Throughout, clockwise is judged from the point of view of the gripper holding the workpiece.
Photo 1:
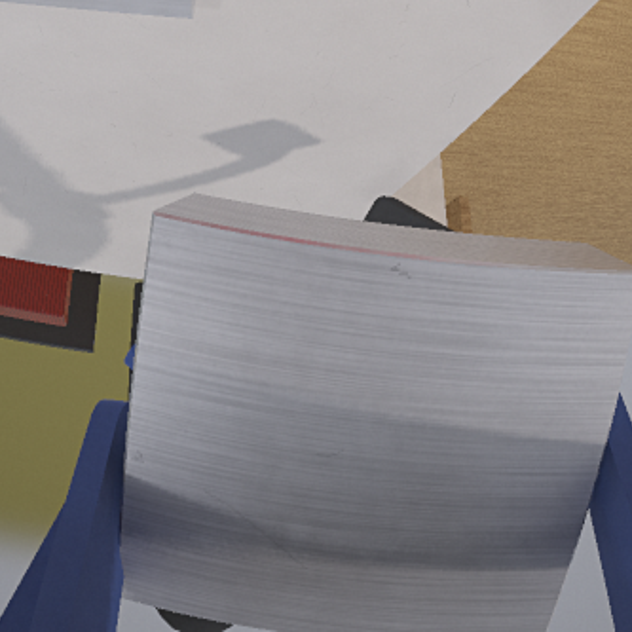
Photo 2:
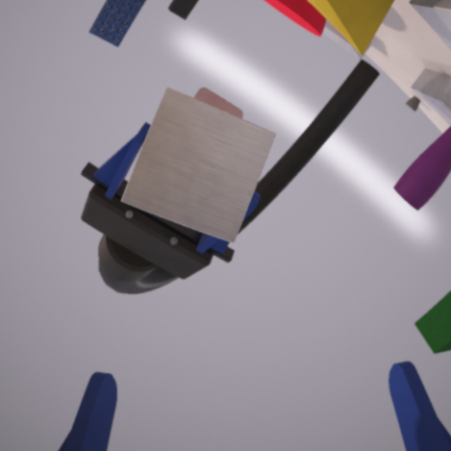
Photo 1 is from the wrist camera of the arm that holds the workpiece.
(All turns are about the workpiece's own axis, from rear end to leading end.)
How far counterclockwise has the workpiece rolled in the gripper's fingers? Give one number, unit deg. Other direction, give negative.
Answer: -10.3
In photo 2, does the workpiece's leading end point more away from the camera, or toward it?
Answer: Toward
